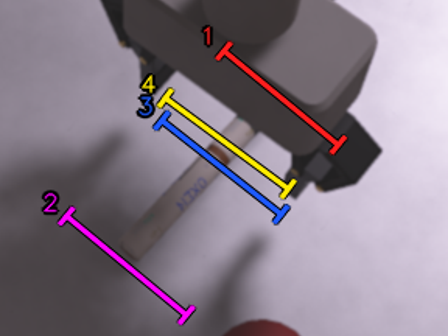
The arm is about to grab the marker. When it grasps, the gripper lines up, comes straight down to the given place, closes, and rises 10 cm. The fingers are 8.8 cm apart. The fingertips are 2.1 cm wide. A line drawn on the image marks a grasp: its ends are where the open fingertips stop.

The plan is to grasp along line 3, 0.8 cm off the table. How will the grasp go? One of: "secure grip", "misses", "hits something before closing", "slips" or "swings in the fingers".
secure grip
